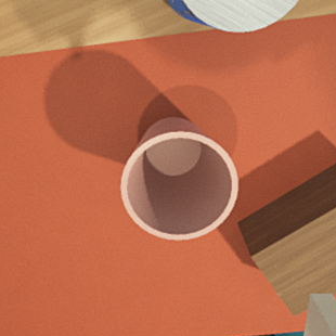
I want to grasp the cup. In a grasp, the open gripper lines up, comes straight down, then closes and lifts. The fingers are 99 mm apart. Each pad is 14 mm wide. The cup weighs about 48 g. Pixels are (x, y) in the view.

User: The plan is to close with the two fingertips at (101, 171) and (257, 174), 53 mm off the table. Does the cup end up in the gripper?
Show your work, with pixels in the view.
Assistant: Way in: clear.
The fingers overlap it by 23 mm from their tips.
Width at the pads: 67 mm
Once gripped, the pads press on it head-on.
Weight: about 48 g
Center of mass: (175, 164), 1 mm horizontally from the middle of where it's gripped
The pads can hold that.
Answer: Yes
